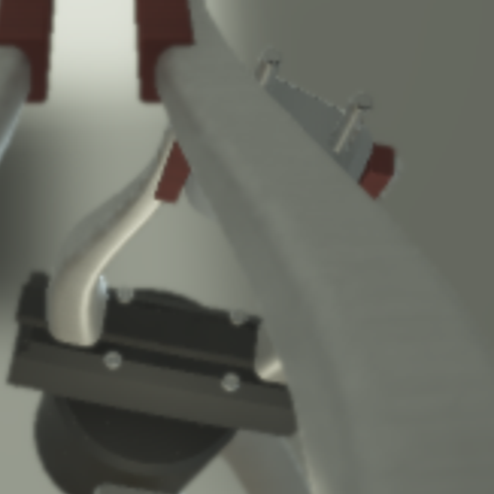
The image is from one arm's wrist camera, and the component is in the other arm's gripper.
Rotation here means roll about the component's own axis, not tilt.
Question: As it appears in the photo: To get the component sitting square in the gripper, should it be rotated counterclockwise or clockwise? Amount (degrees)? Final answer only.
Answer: counterclockwise, 19°
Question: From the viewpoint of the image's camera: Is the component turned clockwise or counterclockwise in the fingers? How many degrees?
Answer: clockwise, 19°
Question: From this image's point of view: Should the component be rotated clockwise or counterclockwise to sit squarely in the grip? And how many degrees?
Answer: counterclockwise, 19°
